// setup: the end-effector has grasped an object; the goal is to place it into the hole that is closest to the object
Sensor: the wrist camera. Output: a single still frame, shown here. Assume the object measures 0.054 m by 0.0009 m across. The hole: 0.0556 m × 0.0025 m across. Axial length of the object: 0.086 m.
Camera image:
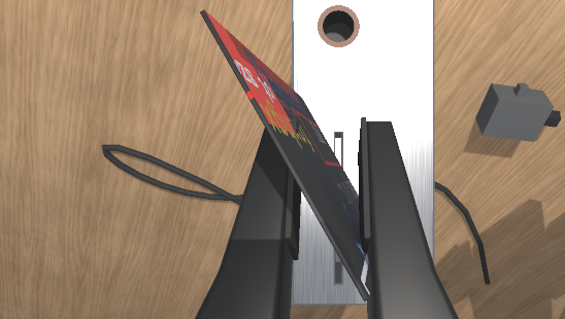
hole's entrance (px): (338, 208)
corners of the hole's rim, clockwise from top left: (335, 132), (341, 132), (341, 283), (335, 283)
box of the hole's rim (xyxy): [335, 132, 341, 283]
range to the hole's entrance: 16.0 cm
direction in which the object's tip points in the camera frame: [0.11, 0.02, 0.99]
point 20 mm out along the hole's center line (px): (338, 215)
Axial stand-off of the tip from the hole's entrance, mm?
Can't tell exactly from nearly end-on: roughly 2 to 19 mm. A side view would help.
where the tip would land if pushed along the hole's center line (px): (338, 162)
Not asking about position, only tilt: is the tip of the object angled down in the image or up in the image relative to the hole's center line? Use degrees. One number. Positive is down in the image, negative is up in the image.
+2
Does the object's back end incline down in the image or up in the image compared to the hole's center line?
up
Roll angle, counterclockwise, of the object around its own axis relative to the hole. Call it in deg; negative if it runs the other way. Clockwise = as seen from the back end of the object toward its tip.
+30
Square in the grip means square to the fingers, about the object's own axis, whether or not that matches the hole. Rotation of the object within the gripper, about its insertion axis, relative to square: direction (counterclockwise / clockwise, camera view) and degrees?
counterclockwise, 30°
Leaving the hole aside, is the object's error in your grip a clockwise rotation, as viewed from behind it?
No
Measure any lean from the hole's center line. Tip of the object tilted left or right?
Right
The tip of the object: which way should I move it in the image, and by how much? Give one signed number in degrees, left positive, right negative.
6°
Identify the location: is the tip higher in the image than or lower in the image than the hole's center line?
higher
